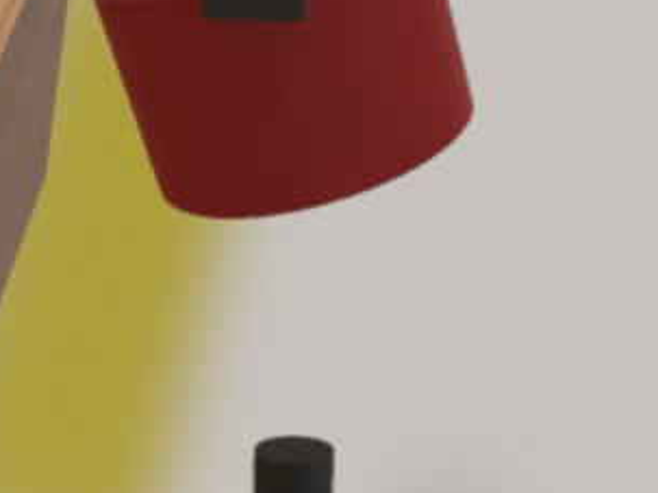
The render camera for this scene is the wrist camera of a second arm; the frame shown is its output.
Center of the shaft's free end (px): [294, 449]
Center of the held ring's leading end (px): [316, 144]
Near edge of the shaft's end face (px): [293, 463]
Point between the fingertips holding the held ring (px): [265, 13]
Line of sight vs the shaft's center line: 70°
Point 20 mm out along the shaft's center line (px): [299, 219]
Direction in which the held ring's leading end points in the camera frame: [0.26, 0.89, 0.36]
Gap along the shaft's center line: 25.8 mm
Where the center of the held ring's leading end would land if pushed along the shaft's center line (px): [309, 428]
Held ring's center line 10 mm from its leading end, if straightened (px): [319, 29]
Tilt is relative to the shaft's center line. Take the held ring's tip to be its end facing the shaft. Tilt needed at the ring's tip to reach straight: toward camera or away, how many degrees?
Toward, 14°
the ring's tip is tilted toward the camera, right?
no
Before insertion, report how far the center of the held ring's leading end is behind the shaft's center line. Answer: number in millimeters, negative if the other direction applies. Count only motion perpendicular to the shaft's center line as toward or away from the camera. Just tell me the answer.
5.5
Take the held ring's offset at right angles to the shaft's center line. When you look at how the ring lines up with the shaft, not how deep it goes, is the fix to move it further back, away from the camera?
No
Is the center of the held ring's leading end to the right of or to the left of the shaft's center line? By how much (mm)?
Right, 1.3 mm
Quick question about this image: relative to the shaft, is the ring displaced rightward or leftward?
It's displaced rightward.
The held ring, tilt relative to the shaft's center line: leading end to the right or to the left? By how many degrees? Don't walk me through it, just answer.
Right, 17°
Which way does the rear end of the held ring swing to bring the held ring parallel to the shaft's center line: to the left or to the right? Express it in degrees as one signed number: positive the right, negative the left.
17
